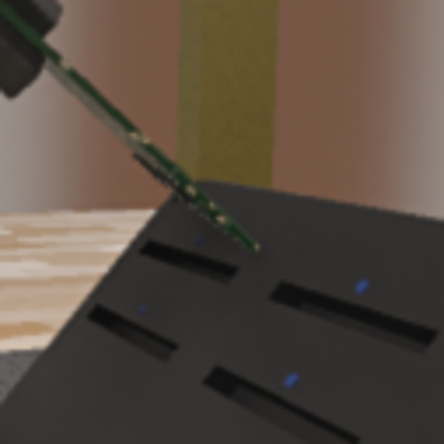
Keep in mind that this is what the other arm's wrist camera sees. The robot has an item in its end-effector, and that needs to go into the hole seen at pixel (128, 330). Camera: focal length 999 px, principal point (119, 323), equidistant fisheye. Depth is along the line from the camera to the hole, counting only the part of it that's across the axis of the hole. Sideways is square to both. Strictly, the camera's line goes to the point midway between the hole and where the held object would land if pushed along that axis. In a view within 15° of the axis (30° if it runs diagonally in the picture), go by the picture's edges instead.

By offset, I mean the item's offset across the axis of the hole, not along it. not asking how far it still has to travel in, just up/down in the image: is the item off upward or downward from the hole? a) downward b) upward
b
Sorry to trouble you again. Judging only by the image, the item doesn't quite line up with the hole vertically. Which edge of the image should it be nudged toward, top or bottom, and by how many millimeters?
Bottom, 26.5 mm
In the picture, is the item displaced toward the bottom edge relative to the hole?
No
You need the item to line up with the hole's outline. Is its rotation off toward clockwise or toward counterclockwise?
It's off toward clockwise.
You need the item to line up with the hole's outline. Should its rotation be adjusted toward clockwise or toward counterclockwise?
It should be adjusted toward counterclockwise.
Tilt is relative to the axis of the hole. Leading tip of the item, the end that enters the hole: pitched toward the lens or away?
Toward the lens
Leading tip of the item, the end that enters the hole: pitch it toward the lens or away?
Away
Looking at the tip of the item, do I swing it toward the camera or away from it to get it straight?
Away
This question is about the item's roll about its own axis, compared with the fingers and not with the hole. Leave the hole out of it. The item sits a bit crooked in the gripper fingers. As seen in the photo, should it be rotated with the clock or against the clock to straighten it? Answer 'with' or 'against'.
with
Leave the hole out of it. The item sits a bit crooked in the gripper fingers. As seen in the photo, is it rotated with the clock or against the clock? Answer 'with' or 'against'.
against
